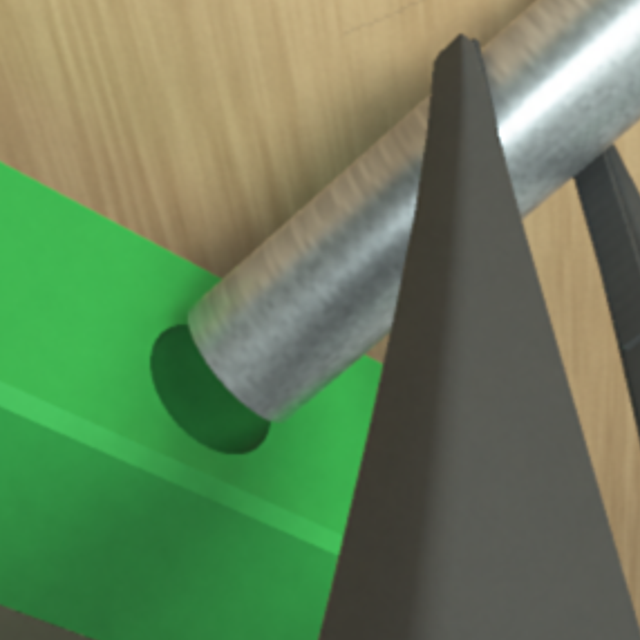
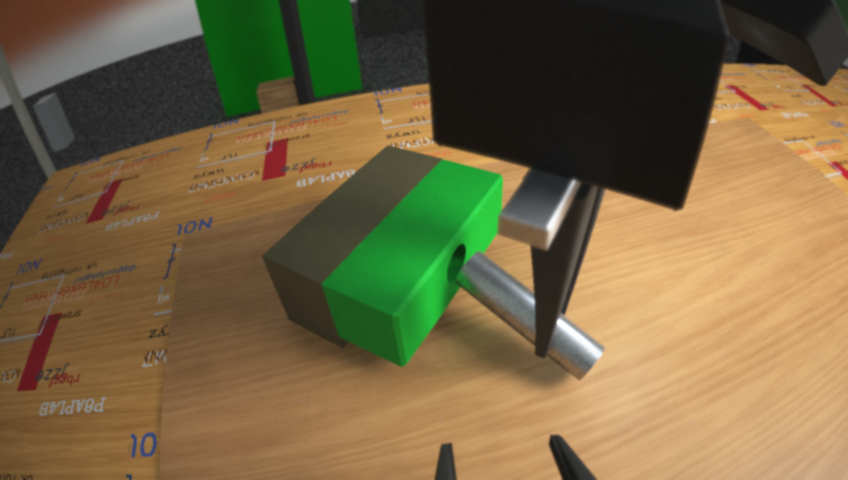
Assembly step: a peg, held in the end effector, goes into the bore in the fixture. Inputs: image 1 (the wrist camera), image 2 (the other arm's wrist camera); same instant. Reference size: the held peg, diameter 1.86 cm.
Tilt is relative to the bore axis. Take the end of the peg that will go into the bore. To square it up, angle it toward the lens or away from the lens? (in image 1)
Away from the lens
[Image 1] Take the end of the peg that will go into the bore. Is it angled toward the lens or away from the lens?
Toward the lens
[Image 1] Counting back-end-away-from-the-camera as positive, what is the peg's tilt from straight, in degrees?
18.3 degrees
